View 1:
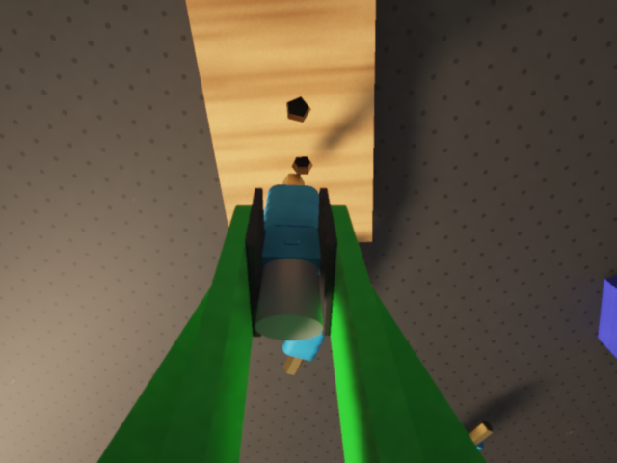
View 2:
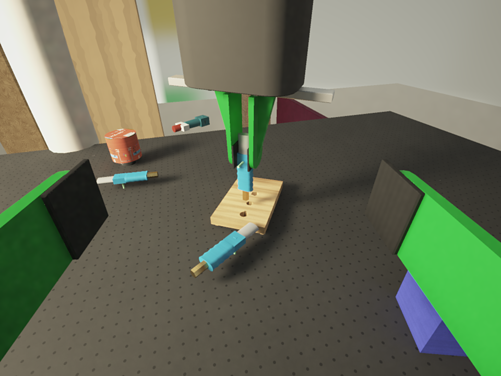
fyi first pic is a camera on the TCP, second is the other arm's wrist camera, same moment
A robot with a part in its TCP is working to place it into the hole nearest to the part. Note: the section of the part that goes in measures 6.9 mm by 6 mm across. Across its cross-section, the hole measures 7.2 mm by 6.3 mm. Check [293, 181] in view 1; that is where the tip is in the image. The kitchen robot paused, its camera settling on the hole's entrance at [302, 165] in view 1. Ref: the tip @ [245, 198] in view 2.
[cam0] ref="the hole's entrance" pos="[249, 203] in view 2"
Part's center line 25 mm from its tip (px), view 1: [292, 218]
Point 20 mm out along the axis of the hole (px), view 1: [301, 189]
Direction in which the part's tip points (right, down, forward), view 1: [-0.02, -0.49, 0.87]
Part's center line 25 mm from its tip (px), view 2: [245, 176]
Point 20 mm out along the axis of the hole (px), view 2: [249, 186]
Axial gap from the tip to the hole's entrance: 6.7 mm
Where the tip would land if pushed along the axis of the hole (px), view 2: [245, 204]
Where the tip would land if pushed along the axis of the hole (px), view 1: [294, 174]

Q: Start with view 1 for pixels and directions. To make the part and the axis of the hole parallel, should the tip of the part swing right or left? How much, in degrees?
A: 1° right

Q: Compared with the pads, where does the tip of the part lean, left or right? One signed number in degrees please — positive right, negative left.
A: 1

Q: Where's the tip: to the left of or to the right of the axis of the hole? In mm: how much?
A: 2.4 mm left

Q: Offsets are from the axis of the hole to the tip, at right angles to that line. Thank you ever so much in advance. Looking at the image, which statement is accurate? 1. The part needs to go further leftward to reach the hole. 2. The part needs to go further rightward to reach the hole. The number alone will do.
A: 2

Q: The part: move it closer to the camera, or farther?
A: Closer

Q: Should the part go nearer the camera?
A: Yes

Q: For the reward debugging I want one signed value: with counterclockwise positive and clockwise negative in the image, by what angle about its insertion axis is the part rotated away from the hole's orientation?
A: -7°

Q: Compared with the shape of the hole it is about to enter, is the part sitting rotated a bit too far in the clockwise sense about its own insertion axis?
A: Yes

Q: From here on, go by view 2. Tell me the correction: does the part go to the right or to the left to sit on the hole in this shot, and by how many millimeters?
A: To the right, 3.6 millimeters

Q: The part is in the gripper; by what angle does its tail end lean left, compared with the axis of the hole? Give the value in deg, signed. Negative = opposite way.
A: -1
